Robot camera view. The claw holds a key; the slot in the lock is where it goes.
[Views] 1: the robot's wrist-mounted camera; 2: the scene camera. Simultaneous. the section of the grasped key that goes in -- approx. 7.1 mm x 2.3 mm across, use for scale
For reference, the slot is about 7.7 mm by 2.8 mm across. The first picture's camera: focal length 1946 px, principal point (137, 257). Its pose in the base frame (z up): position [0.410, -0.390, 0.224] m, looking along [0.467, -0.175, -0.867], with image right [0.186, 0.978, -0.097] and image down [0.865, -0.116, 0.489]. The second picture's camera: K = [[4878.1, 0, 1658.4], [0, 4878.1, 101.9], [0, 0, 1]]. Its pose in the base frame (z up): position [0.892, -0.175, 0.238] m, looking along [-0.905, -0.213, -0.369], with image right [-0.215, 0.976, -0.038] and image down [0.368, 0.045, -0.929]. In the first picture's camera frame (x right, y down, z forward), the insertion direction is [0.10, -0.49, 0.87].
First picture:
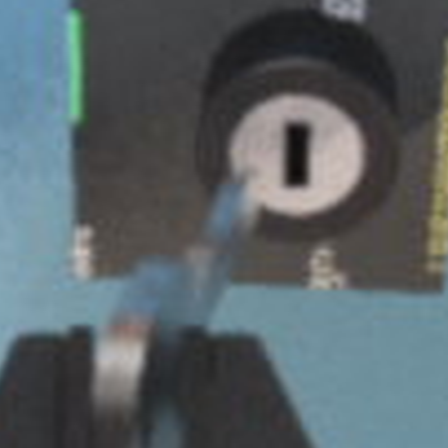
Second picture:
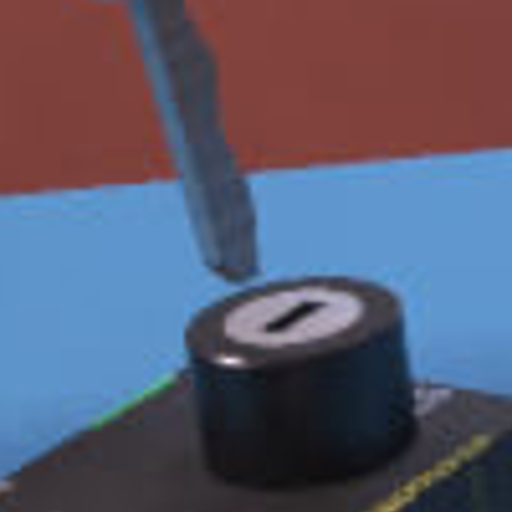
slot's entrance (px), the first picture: (296, 155)
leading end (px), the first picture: (250, 178)
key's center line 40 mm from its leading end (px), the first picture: (149, 387)
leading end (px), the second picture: (244, 279)
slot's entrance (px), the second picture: (292, 317)
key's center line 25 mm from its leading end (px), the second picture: (174, 39)
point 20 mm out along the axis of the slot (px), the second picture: (263, 128)
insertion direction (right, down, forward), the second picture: [0.04, 0.93, 0.37]
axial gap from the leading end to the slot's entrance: 3.8 mm
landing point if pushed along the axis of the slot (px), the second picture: (250, 314)
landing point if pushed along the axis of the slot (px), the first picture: (252, 161)

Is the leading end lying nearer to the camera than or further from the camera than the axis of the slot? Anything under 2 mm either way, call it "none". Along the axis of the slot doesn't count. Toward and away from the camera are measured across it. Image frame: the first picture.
none

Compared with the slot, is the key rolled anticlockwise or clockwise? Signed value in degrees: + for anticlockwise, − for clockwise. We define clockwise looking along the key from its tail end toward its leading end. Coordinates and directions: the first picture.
0

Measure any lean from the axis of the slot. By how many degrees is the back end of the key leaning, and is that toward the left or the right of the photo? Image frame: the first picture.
9°, toward the left.

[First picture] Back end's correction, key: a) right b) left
a

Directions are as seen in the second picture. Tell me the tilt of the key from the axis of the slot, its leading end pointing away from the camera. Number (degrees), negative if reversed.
-6

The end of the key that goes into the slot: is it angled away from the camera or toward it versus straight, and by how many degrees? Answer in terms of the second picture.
Toward the camera, 6°

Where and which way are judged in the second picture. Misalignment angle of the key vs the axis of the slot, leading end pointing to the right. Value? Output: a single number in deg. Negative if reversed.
7
